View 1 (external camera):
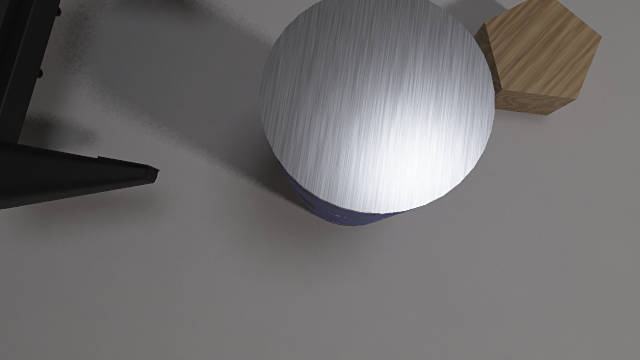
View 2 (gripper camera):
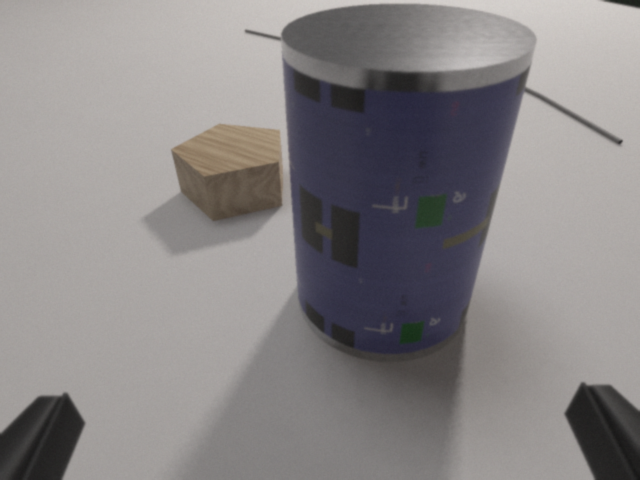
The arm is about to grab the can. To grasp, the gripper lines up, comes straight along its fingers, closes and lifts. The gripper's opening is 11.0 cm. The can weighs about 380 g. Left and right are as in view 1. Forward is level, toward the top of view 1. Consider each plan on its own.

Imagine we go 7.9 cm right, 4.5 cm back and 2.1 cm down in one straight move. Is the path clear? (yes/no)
yes

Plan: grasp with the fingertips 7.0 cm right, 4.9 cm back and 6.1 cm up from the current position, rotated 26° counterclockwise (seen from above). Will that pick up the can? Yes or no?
No

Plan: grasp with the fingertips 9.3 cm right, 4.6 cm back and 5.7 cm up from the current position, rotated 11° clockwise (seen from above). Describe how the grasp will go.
It's held firmly, and lifts cleanly.
